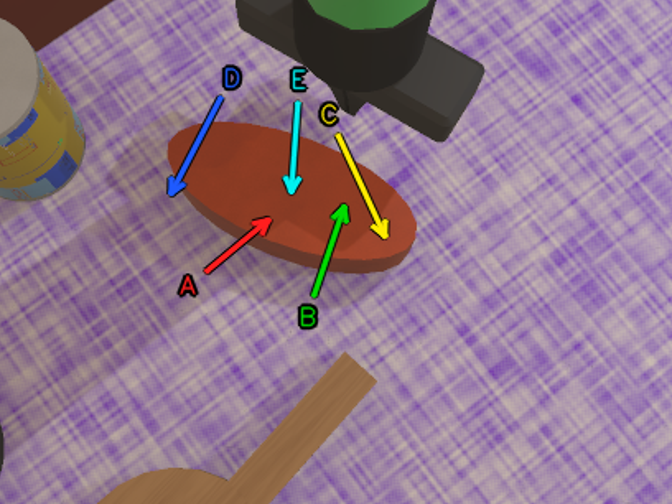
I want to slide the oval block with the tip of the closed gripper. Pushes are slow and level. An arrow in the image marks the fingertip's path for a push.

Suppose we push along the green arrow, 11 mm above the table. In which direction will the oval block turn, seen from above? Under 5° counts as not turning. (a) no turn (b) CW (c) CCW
c
